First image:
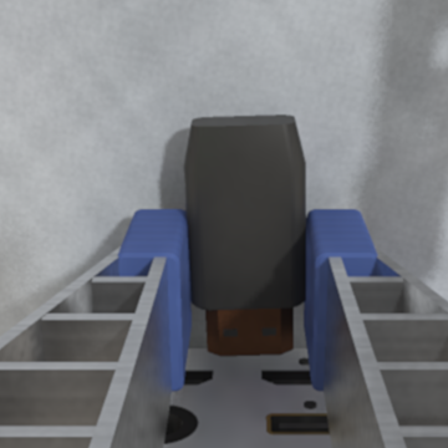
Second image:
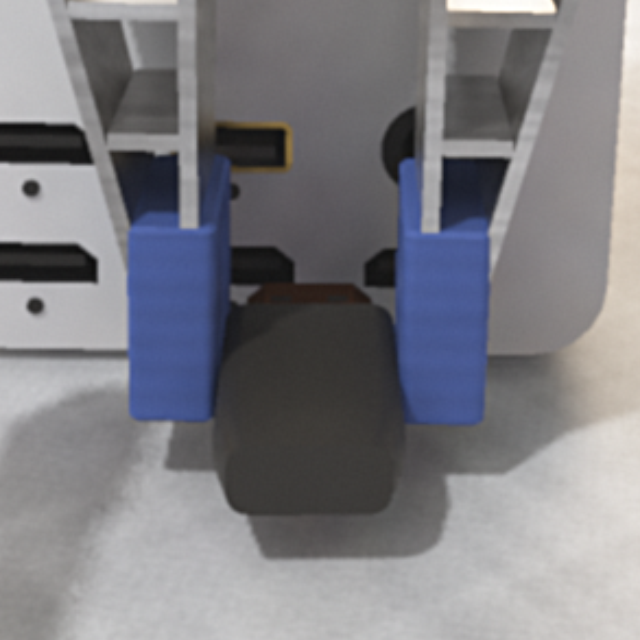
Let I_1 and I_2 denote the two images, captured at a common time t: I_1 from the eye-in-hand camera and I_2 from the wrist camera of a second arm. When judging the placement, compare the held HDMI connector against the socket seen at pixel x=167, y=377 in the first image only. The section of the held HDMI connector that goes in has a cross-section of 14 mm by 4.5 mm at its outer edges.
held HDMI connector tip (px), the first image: x=250, y=350
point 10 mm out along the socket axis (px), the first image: x=165, y=320
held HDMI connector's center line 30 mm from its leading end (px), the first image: x=244, y=169
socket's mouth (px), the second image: x=426, y=268
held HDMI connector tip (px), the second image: x=309, y=300
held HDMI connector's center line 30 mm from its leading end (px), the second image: x=309, y=438
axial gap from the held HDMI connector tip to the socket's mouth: 3.7 mm
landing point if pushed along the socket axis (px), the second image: x=310, y=286
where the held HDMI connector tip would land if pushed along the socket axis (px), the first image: x=250, y=370
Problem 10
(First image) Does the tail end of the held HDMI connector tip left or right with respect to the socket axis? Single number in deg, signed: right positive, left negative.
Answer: -2
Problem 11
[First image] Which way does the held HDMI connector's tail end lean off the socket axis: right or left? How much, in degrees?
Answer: left, 2 degrees
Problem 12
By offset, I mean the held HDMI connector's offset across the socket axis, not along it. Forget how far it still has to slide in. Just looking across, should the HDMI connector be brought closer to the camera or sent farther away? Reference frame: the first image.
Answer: closer
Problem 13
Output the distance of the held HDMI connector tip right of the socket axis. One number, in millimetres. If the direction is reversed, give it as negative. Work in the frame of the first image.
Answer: 13.4
